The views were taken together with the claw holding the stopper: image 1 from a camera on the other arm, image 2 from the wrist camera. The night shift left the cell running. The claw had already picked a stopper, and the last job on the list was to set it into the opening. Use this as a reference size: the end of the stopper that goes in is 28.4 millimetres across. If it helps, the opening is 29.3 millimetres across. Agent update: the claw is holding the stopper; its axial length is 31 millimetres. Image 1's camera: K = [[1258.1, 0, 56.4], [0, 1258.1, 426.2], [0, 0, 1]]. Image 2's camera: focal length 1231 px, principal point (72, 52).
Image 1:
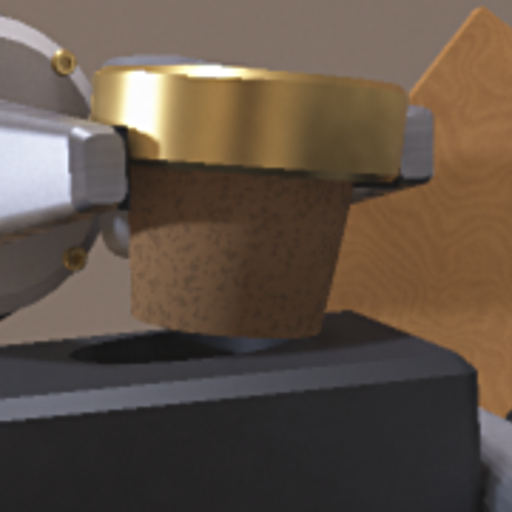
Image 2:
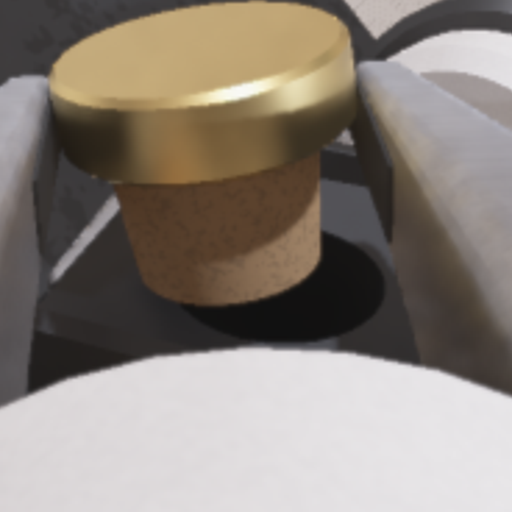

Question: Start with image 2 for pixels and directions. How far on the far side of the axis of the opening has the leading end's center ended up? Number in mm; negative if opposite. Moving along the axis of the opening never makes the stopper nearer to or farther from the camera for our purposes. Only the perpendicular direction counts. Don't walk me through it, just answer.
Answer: 1.2

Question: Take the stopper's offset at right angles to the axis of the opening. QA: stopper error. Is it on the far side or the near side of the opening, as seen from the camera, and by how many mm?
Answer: Far side, 1.2 mm

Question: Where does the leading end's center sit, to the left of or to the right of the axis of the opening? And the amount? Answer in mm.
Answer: left, 6.5 mm

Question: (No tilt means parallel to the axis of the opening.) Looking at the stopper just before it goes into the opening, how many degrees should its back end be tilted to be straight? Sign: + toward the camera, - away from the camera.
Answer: +5.3°

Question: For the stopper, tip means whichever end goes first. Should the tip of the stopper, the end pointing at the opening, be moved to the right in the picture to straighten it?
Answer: No

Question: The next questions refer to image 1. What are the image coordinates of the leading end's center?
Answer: (225, 322)

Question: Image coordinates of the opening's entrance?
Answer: (178, 344)

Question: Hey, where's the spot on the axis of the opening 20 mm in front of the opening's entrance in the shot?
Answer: (166, 191)

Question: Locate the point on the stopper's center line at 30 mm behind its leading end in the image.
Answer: (248, 88)

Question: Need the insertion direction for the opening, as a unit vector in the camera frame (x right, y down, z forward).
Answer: [0.10, 0.98, 0.19]

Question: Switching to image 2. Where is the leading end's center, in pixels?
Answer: (229, 258)

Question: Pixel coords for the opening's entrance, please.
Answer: (276, 278)

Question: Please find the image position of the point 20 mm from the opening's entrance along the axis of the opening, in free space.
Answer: (278, 150)

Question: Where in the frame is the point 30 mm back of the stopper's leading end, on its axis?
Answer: (196, 55)

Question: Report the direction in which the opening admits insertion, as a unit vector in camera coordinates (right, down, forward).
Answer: [0.05, 0.92, 0.40]

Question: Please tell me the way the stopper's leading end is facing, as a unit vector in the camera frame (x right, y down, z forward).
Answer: [0.18, 0.94, 0.29]

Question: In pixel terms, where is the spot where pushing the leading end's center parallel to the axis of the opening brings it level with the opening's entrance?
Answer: (229, 272)

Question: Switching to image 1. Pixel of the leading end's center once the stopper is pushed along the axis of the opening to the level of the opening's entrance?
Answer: (226, 339)

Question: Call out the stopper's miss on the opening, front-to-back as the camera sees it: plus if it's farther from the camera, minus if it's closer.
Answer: +1.8 mm

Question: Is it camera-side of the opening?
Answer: No.
